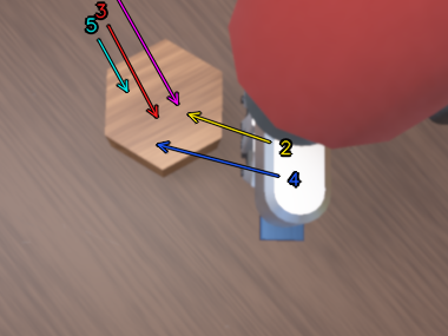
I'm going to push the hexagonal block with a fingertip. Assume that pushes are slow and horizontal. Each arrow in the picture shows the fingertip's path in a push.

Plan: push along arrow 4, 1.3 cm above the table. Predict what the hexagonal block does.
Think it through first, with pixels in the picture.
The push goes from [278, 176] to [158, 144].
In the picture, it goes mostly left.
The center of mass is at [164, 110].
The push's line passes below the center of mass.
Pushing left, below the center of mass, turns it clockwise.
Answer: It slides, and turns clockwise by about 15° (seen from above).
